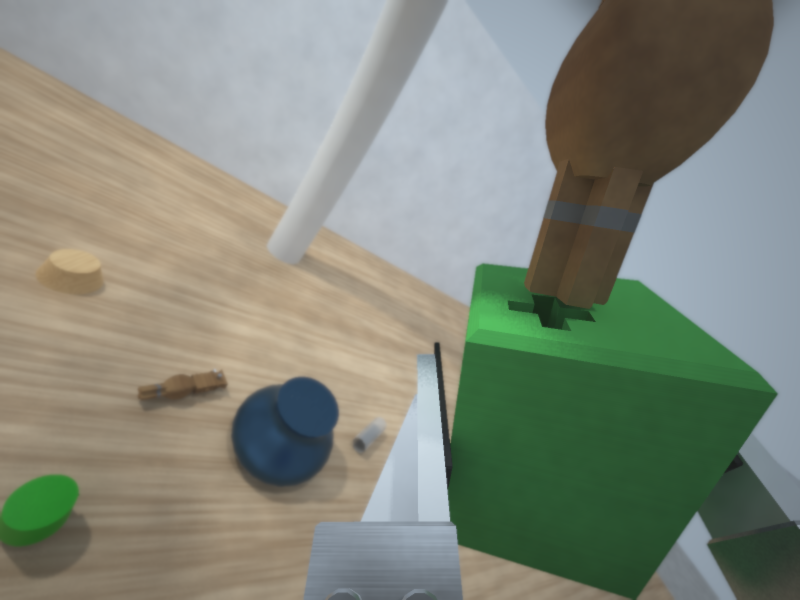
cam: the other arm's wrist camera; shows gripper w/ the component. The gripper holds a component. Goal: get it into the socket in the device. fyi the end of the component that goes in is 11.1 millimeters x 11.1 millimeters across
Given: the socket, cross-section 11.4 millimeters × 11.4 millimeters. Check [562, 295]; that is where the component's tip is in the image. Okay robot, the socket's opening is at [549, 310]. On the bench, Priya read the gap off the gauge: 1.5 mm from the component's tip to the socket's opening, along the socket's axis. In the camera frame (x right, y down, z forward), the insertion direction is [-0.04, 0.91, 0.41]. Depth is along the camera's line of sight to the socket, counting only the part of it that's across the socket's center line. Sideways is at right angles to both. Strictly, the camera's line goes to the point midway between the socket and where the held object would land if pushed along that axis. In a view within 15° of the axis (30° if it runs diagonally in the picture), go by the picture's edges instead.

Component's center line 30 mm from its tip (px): [643, 60]
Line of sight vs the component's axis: 78.5°
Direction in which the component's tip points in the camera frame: [-0.15, 0.94, 0.32]
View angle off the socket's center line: 67.7°
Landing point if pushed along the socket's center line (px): [560, 304]
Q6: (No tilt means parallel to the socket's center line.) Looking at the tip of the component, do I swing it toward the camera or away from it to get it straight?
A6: Away
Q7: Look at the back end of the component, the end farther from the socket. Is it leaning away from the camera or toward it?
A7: Away
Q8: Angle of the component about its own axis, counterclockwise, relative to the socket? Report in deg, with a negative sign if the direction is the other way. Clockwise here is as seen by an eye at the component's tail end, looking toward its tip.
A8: 7.4
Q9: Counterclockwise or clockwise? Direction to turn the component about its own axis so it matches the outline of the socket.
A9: Clockwise
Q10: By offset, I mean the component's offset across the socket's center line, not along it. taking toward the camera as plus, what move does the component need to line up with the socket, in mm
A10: +4 mm
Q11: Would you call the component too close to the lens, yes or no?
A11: No
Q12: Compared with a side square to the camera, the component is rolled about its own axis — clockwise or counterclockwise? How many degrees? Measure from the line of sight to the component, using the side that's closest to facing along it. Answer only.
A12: Counterclockwise, 23.9°
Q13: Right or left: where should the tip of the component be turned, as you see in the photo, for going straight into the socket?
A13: right
